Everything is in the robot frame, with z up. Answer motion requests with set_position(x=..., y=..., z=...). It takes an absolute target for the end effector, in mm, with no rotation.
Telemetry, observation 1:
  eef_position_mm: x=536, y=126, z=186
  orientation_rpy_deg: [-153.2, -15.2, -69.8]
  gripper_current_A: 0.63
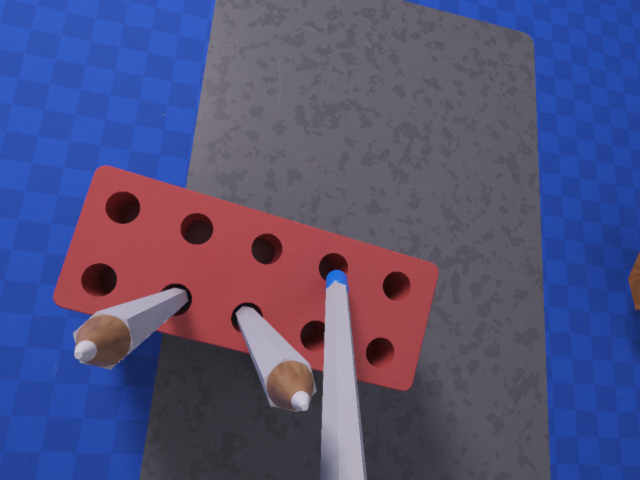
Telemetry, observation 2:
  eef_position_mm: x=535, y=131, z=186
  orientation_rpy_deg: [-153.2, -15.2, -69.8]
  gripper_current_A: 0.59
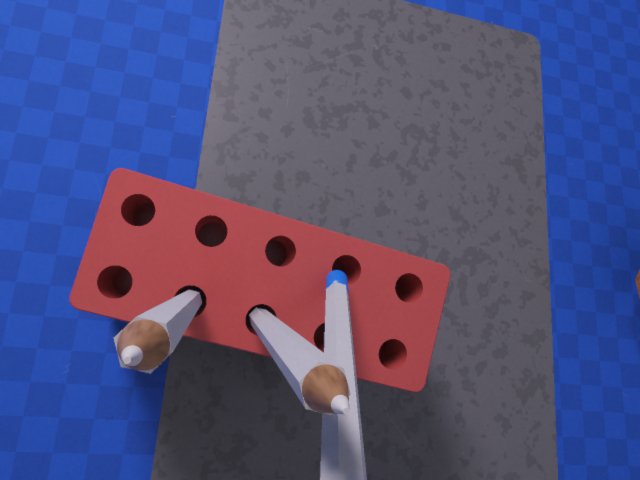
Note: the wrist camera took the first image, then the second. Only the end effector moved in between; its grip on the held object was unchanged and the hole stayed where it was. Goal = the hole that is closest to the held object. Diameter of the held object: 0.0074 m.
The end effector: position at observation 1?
x=536, y=126, z=186

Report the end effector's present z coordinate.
186 mm

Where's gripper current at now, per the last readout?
0.59 A
